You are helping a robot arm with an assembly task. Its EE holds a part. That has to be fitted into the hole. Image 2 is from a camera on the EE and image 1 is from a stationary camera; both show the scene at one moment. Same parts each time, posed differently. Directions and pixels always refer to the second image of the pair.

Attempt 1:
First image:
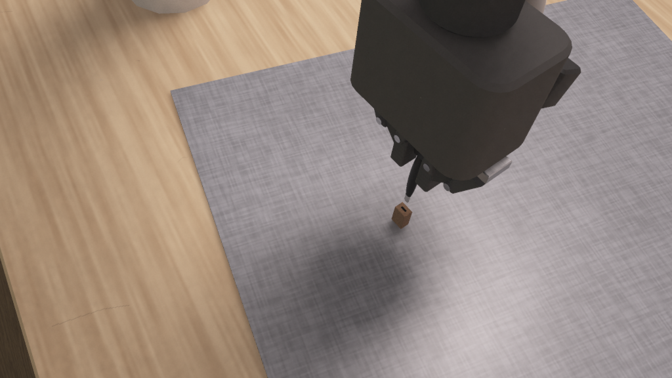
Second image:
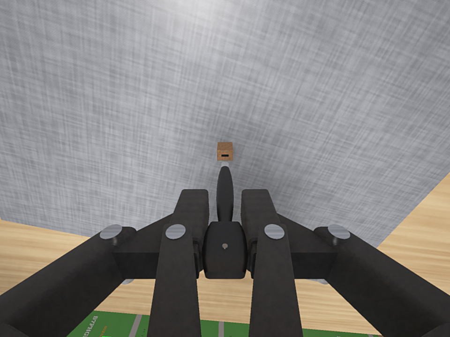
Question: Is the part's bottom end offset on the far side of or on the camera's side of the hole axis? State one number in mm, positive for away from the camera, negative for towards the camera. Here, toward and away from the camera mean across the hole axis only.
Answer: 0.0

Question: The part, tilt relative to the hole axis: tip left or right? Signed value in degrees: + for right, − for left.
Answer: 0.0

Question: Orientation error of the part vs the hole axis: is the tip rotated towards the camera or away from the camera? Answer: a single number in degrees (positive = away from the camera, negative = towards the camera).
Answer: 0.0
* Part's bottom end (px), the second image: (225, 162)
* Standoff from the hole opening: 8.7 mm

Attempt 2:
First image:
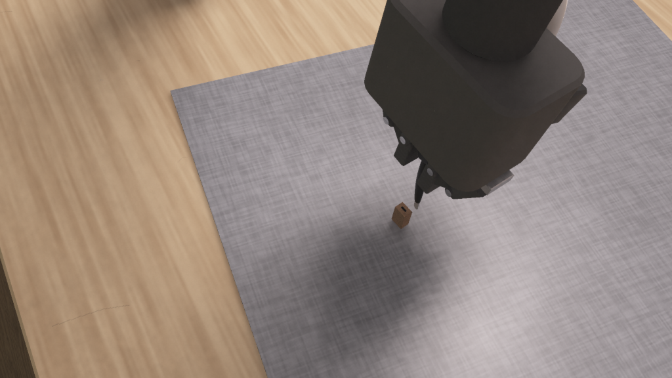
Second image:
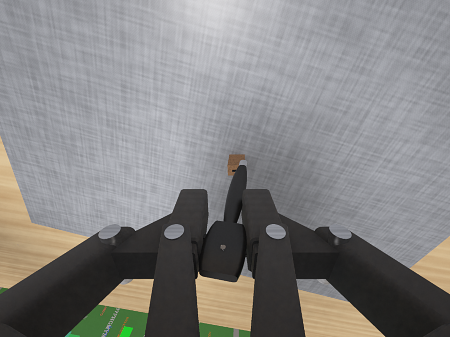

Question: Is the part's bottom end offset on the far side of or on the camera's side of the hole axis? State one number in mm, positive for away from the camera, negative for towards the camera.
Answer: -6.5

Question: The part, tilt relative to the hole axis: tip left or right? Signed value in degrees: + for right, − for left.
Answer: 5.5

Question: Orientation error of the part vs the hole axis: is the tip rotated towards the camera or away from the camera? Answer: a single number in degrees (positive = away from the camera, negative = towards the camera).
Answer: -1.1
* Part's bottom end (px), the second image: (243, 160)
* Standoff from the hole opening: 0.2 mm

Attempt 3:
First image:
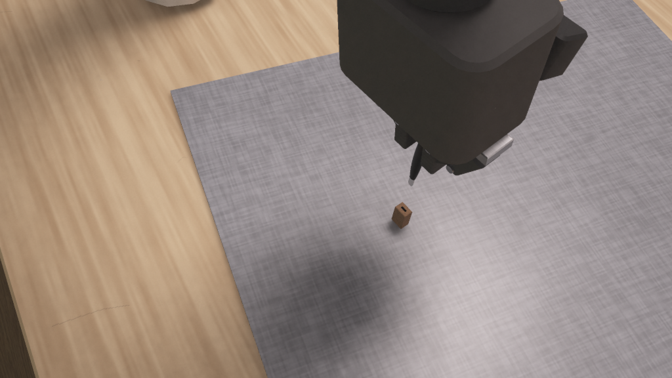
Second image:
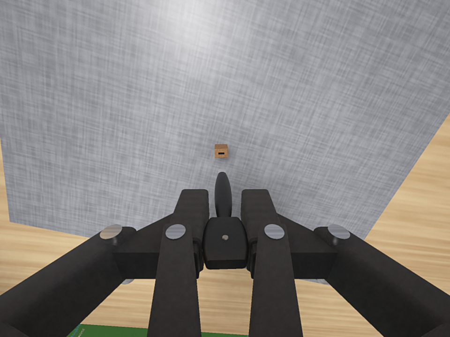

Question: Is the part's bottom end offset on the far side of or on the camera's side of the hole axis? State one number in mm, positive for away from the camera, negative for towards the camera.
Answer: 1.3

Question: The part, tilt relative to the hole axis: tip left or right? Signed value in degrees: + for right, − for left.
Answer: 0.0

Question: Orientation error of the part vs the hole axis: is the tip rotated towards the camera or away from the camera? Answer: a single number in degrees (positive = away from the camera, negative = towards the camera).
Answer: 0.0
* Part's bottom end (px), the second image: (221, 169)
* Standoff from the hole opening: 27.3 mm
